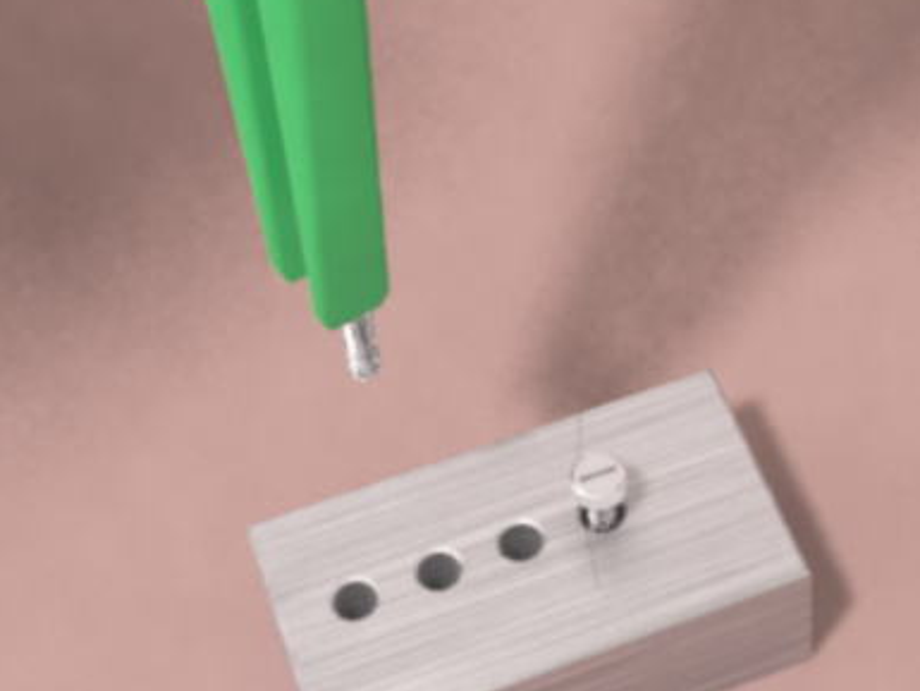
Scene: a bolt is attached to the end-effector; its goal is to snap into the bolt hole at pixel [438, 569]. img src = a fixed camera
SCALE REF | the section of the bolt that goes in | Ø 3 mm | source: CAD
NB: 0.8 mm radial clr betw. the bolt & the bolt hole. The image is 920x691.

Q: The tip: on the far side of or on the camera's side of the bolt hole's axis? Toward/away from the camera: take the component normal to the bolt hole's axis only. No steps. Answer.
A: far side
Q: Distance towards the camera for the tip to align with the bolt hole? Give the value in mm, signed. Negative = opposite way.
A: 1.5
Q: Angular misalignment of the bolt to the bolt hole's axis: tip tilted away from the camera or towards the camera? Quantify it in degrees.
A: 5.6° towards
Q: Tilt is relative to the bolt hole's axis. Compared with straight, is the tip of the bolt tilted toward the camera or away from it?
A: The tip is tilted 5.6° toward the camera.
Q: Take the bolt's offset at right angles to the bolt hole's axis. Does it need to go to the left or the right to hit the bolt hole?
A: right
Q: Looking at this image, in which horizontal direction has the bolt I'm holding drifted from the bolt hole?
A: To the left.
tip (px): (365, 369)
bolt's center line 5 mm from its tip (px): (359, 333)
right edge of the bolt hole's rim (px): (460, 564)
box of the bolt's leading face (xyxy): [349, 356, 381, 381]
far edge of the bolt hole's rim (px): (434, 550)
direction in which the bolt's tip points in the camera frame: [-0.01, 0.73, 0.68]
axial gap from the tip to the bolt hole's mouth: 34.6 mm
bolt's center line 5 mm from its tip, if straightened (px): (359, 337)
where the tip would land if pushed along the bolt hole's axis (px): (406, 563)
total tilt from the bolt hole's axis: 5.8°
